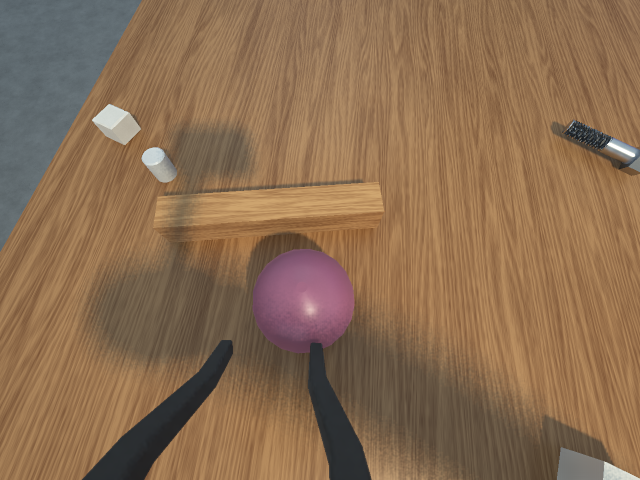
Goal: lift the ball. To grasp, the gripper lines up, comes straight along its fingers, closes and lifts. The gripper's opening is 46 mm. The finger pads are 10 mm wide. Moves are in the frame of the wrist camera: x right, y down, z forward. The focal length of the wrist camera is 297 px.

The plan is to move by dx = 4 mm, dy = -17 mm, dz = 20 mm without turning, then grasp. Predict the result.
A finger hits the ball on the way in.
